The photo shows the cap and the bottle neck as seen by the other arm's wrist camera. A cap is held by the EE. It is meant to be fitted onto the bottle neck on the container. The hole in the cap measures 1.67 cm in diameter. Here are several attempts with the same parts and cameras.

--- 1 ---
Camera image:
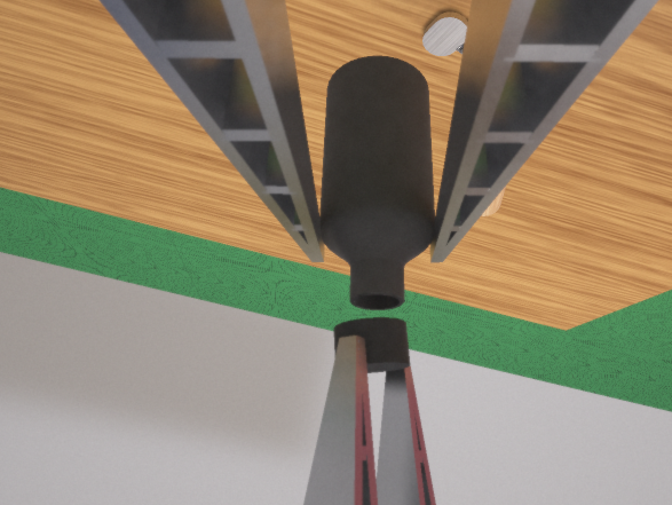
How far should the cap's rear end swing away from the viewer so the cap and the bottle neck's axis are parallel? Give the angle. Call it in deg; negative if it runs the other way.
-4

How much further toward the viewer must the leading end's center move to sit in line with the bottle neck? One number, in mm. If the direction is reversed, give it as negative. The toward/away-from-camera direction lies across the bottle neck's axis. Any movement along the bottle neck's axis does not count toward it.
-4.1

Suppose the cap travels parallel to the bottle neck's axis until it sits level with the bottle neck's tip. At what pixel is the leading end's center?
[370, 297]

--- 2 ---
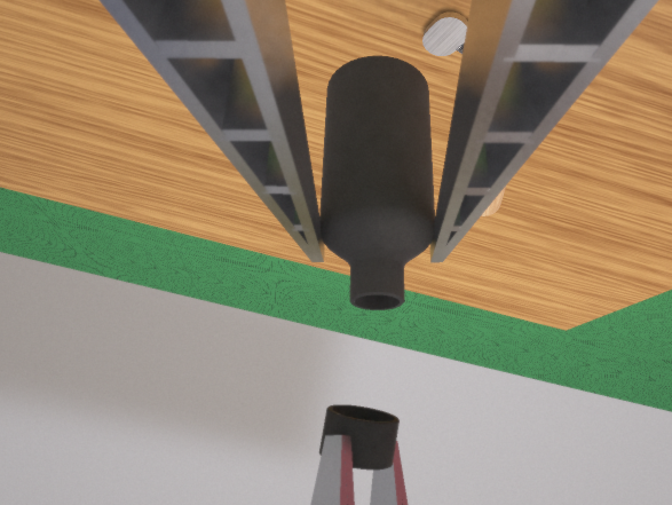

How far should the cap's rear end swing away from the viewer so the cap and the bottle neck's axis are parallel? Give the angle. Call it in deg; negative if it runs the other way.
-17

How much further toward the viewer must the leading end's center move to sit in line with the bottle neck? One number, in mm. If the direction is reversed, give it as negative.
3.6

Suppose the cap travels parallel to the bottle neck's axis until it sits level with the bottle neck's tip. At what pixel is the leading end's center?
[364, 306]
